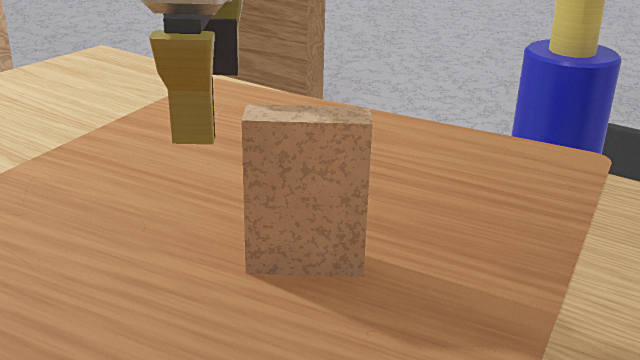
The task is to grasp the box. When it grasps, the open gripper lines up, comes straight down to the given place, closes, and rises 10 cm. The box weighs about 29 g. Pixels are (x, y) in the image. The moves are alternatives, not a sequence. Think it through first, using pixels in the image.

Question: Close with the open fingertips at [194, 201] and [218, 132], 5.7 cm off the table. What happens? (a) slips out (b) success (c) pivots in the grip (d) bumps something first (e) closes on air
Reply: Way in: clear.
Between the pads: nothing. They close 1.0 cm to the side of it.
Answer: e

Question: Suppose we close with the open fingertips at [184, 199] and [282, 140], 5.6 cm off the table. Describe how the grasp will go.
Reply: Way in: clear.
The fingers overlap it by 2.9 cm from their tips.
They meet a corner or a slope.
That's too steep for friction to hold.
Answer: It slips out as the fingers close.
